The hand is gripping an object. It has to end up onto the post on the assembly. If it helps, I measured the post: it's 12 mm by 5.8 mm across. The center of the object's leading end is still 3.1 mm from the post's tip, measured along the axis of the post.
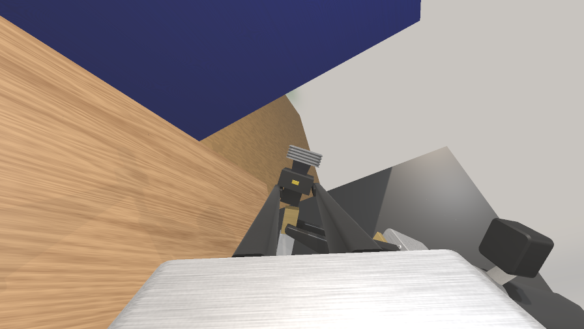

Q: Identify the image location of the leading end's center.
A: (289, 202)
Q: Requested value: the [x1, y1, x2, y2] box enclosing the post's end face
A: [285, 205, 299, 210]
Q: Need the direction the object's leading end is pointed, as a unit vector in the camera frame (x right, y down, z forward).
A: [-0.30, 0.95, 0.10]
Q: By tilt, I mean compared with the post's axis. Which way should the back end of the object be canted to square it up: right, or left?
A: It should be canted left.
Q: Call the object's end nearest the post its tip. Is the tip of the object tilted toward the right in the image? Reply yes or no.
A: no
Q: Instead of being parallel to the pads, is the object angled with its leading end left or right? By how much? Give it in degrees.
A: 20 degrees left
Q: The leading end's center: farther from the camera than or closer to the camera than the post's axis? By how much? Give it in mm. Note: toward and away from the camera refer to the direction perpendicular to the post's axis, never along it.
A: 2.0 mm farther
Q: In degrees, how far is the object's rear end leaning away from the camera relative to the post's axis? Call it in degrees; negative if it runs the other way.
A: 10
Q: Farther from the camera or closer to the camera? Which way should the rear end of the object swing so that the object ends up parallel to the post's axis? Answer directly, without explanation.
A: Closer
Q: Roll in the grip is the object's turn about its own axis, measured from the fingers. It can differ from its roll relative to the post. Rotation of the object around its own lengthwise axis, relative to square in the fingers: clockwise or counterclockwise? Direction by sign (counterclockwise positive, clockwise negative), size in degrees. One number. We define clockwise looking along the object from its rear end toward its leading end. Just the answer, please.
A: -6
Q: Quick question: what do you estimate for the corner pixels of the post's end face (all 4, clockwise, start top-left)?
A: (285, 205), (298, 207), (299, 210), (285, 208)
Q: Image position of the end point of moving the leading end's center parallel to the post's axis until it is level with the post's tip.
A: (288, 206)
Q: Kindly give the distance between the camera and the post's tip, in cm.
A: 19.1 cm
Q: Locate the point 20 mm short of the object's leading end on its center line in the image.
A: (296, 181)
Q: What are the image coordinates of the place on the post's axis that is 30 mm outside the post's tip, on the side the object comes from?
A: (298, 175)
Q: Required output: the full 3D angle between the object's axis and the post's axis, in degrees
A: 12
